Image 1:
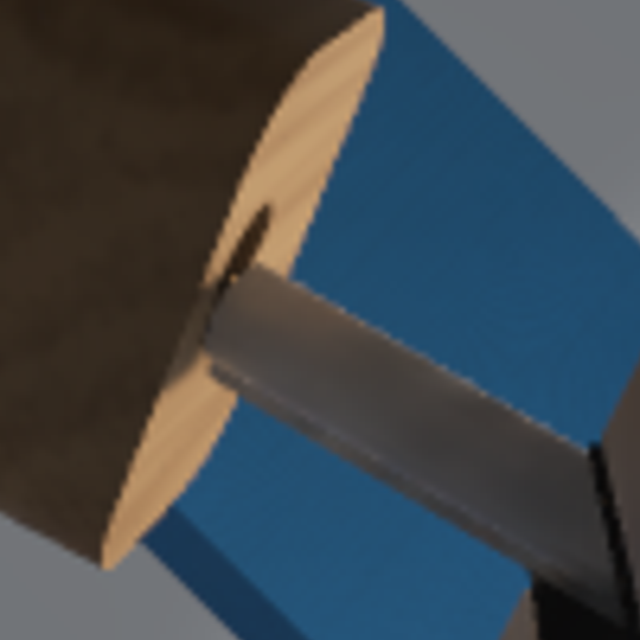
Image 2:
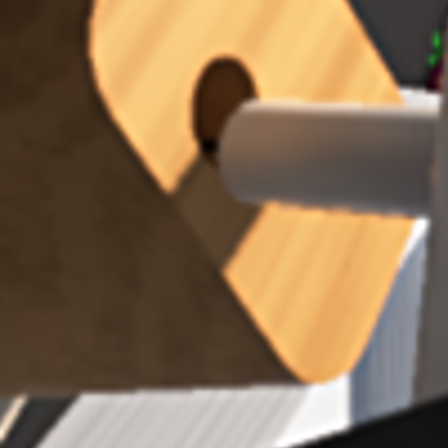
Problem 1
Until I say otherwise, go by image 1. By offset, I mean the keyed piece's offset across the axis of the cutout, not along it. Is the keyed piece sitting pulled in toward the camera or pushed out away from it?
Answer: Pushed out away from the camera, 1.1 mm.
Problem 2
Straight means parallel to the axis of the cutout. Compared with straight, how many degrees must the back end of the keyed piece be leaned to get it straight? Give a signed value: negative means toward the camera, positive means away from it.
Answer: +10.9°
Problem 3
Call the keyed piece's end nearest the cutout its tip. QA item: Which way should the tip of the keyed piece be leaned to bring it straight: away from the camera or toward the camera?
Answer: The tip should be leaned 10.9° toward the camera.
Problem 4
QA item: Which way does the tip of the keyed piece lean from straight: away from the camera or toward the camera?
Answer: The tip leans 10.9° away from the camera.
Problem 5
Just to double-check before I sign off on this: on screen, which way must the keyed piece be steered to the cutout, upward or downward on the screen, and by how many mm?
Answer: Upward, 4.1 mm
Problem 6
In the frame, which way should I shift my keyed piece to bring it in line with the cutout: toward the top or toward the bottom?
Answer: top
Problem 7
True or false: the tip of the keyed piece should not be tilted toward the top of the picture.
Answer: True
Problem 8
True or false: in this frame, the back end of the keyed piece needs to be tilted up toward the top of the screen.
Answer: True
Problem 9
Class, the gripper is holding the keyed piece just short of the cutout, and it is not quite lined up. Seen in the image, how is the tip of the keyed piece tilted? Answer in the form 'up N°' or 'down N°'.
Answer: up 3.2°
